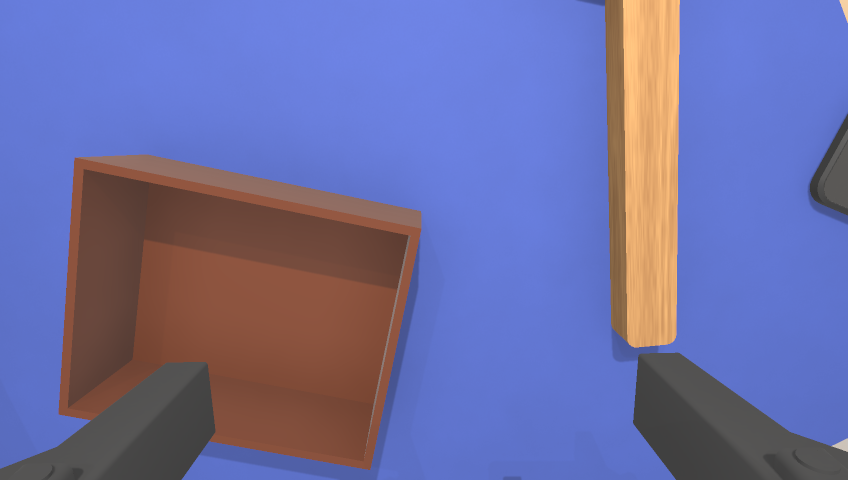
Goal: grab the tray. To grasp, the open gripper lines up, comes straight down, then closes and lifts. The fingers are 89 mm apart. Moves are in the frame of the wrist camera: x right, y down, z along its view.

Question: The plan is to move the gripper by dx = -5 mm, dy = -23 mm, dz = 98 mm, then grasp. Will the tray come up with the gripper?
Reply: No
